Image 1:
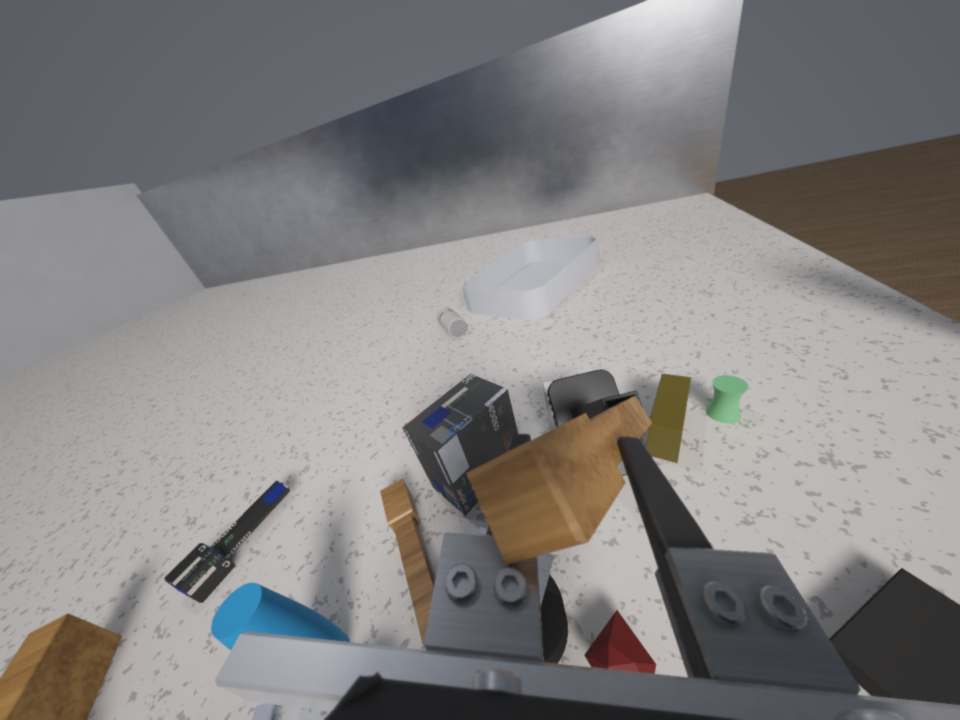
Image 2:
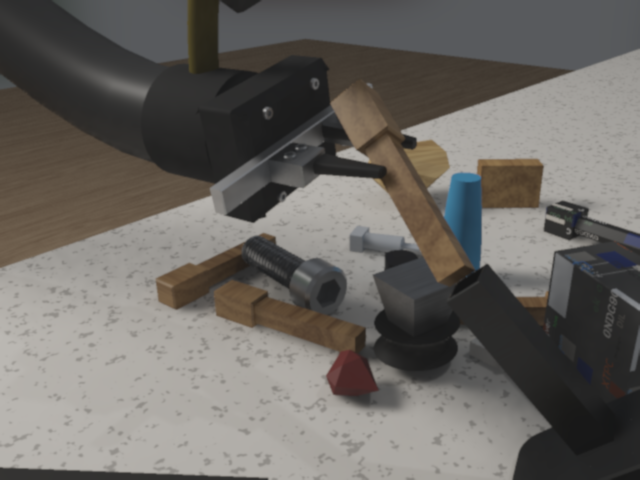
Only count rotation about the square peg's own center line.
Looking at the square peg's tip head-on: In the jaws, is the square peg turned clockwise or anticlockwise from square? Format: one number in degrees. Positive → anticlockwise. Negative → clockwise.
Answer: -32
